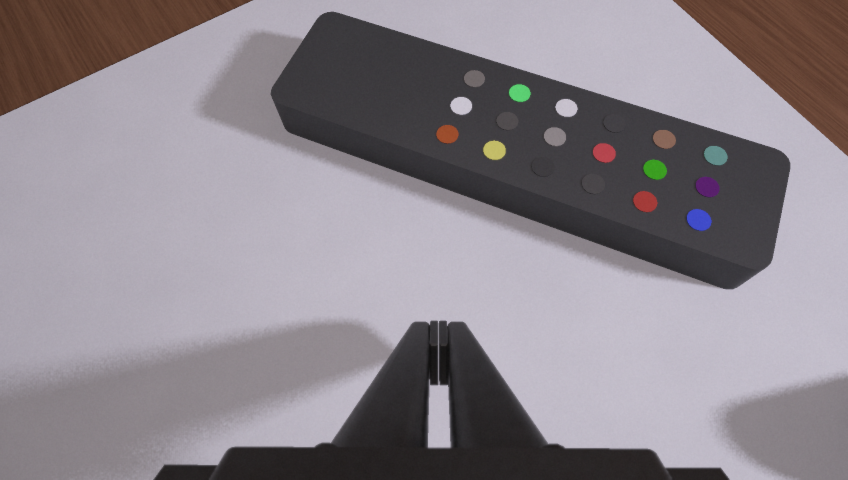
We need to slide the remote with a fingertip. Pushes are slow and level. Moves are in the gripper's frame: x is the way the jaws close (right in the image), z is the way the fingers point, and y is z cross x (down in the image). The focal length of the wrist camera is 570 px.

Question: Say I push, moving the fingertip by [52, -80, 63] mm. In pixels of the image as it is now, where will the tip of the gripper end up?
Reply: [584, 53]

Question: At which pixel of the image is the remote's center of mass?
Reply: [515, 140]

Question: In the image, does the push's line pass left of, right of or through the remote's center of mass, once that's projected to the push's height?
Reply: Right of it

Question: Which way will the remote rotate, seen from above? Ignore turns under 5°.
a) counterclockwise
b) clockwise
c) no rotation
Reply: a

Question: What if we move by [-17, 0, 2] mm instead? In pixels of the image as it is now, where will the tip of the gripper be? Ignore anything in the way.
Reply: [380, 336]

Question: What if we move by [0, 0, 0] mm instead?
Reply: [440, 338]
